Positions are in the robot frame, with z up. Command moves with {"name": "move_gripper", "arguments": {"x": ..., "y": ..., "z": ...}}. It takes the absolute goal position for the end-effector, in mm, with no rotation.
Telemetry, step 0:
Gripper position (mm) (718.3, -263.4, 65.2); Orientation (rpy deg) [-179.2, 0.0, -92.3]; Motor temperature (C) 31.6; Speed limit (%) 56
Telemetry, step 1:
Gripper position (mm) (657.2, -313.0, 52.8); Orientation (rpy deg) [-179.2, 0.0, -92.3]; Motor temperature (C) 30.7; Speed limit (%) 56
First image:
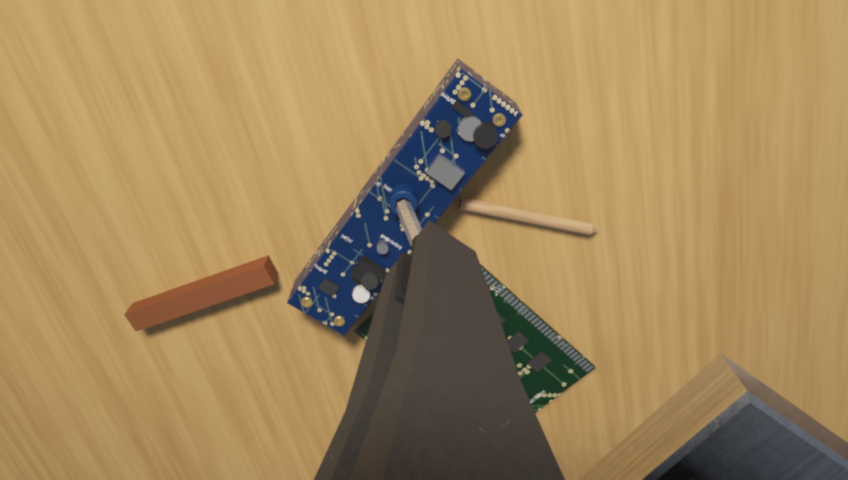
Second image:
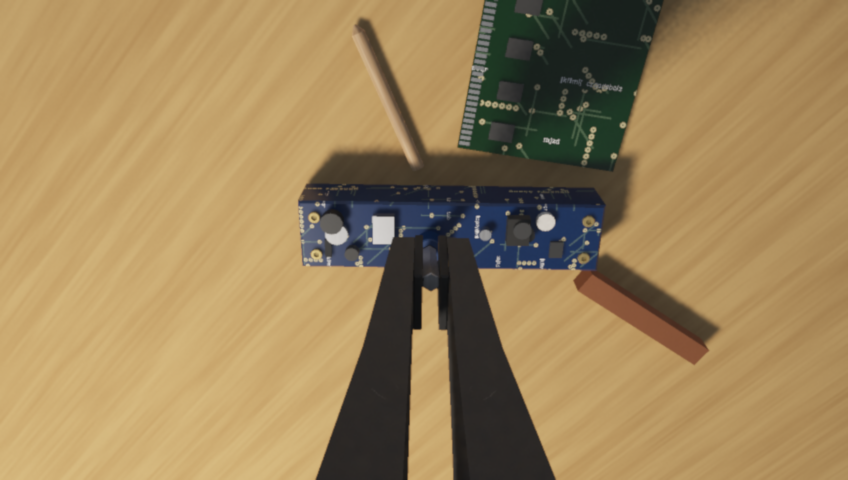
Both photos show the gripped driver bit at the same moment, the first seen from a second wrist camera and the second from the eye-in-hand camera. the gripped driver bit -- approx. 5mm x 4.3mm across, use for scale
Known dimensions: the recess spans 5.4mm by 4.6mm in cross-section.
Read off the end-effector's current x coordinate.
657.2 mm
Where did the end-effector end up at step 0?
(718.3, -263.4, 65.2)
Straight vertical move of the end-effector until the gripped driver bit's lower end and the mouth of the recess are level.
{"name": "move_gripper", "arguments": {"x": 657.2, "y": -313.0, "z": 52.0}}
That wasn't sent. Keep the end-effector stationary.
{"name": "move_gripper", "arguments": {"x": 657.2, "y": -313.0, "z": 52.8}}
